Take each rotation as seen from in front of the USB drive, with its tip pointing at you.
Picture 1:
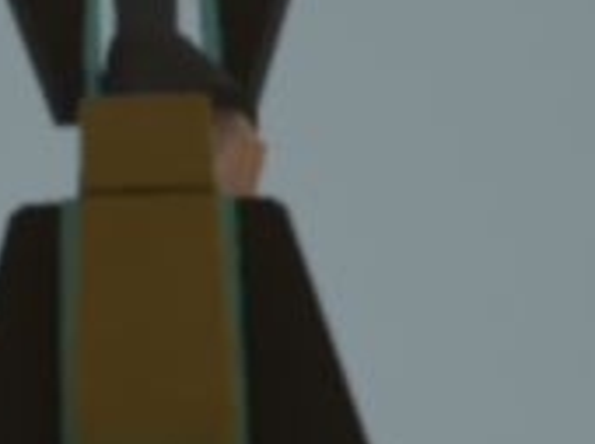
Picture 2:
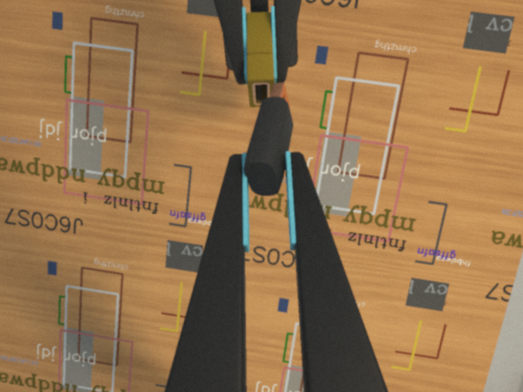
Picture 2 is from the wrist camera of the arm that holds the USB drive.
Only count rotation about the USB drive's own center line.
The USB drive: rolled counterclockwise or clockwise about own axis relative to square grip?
clockwise
